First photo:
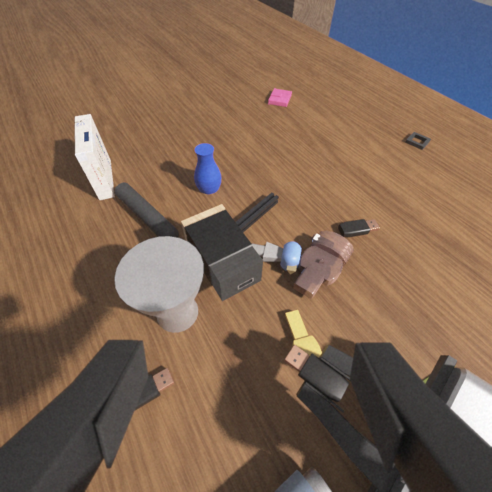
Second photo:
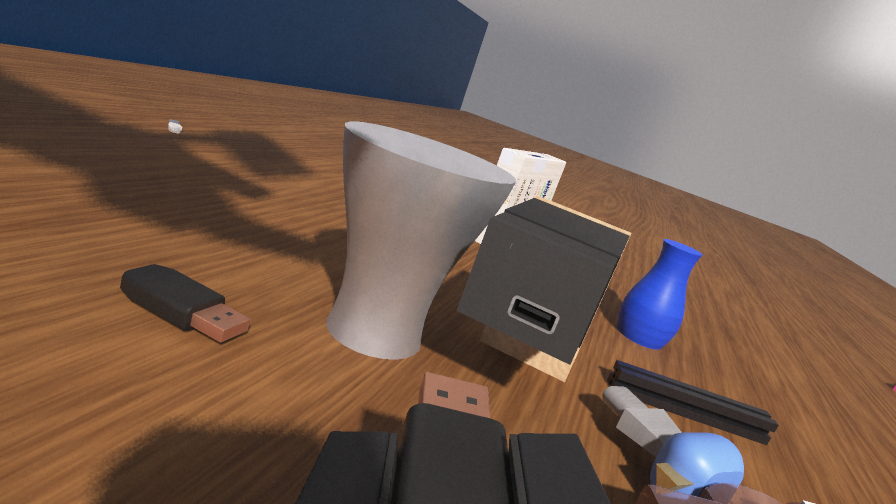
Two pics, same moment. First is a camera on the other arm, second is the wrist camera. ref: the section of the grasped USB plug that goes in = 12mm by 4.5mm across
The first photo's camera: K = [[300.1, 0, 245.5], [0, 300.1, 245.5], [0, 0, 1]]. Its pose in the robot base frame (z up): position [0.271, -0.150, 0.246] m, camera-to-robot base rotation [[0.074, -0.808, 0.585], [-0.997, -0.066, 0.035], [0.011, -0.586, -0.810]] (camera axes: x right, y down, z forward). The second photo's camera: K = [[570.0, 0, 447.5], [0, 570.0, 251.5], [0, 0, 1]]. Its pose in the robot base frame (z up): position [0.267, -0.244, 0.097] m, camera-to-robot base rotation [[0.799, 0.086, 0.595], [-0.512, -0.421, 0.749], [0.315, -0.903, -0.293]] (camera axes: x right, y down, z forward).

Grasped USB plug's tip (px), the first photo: [289, 352]
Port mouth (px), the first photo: [245, 283]
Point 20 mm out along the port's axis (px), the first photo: [259, 304]
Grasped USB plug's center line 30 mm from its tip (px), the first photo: [328, 381]
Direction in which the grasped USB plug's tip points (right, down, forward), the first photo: [-0.80, -0.52, 0.29]
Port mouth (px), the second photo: [533, 314]
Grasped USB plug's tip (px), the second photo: [453, 388]
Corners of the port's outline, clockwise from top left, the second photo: [516, 297], [556, 316], [550, 331], [510, 313]
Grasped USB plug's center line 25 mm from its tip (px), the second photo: [452, 490]
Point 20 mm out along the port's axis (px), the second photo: [515, 336]
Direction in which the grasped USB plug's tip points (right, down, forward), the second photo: [0.01, -0.37, 0.93]
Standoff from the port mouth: 60 mm
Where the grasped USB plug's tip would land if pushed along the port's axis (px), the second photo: [528, 304]
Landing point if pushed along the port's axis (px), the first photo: [243, 283]
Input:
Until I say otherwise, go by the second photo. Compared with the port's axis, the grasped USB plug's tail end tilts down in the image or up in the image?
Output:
Down
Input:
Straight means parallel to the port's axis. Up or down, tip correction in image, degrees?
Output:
Down 11°
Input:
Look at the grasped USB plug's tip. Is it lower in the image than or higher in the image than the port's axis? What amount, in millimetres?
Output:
Higher, 3 mm
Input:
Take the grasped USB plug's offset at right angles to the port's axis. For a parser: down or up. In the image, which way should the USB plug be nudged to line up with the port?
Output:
down
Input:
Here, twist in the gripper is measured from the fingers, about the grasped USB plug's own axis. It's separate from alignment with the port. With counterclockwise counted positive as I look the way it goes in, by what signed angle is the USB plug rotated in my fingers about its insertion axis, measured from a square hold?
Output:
-16°
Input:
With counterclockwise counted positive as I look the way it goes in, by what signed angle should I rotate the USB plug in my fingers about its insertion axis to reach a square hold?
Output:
16°
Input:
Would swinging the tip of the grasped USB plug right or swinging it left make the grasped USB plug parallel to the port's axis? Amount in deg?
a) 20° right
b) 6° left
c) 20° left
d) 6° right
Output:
a
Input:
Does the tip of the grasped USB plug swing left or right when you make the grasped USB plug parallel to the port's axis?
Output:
Right
